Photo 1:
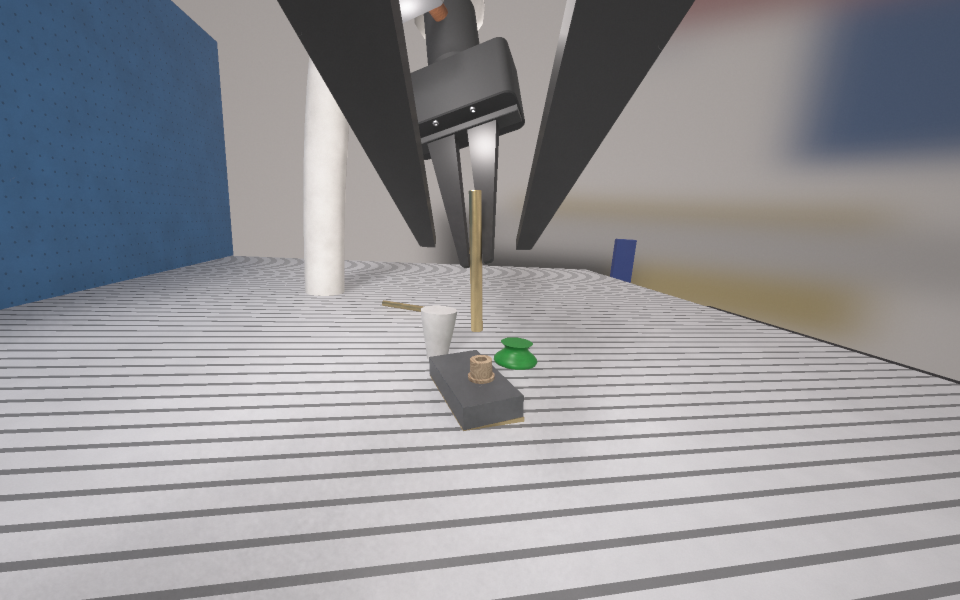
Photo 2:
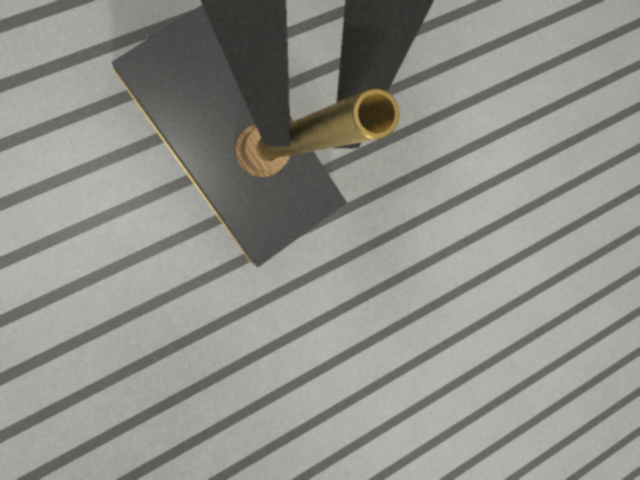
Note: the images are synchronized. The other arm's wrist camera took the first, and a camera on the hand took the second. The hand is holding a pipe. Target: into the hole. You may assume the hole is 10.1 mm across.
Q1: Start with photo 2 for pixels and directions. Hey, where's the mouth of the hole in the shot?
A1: [268, 148]
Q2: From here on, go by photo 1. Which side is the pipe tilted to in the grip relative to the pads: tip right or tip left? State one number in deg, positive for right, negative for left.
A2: -14
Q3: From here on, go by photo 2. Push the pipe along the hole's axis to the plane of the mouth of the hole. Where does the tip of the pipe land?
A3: [260, 148]
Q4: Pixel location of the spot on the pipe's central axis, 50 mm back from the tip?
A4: [303, 135]
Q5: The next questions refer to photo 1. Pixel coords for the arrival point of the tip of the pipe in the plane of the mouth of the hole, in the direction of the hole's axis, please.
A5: [477, 358]
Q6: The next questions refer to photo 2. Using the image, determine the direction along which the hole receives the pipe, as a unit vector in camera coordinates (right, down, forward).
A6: [-0.25, -0.08, 0.96]
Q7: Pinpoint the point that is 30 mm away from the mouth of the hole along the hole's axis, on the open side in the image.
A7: [283, 144]
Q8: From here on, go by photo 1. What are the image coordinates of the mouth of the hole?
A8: [481, 359]
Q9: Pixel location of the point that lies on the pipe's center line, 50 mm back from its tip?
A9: [476, 270]
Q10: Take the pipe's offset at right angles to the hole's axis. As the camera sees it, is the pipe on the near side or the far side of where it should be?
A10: the far side
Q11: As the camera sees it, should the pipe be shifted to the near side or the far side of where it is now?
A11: the near side
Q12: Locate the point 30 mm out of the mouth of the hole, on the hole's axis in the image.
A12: [480, 325]
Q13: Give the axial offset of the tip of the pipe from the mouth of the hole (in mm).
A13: 26 mm
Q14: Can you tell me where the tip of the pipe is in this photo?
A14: [476, 330]
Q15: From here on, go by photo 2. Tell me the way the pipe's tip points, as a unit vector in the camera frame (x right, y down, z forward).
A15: [-0.25, -0.08, 0.96]
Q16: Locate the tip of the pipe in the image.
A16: [271, 145]
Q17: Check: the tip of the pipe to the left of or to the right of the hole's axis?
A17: Left
